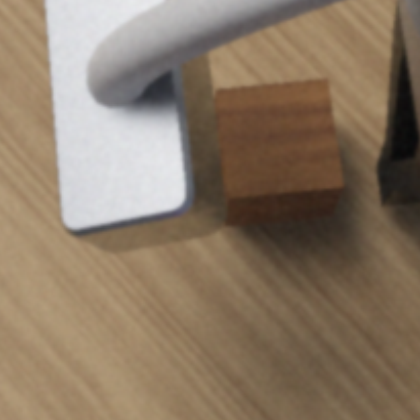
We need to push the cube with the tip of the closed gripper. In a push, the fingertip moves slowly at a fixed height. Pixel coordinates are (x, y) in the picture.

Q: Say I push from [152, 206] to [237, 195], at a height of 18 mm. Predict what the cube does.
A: It slides, and turns counterclockwise by about 15° (seen from above).
